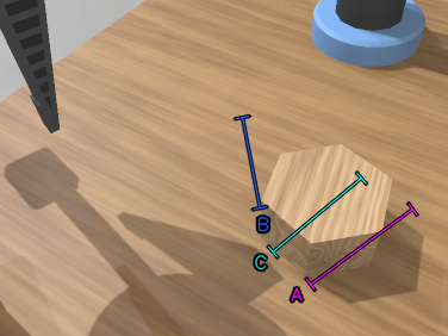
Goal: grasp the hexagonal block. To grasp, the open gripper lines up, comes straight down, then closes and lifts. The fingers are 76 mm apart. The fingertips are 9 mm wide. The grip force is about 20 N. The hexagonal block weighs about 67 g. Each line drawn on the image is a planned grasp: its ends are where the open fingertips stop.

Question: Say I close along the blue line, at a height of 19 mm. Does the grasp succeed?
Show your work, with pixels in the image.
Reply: Open fingertips: [242, 117] and [259, 208]
Way in: a finger hits the hexagonal block at [271, 198].
Answer: No
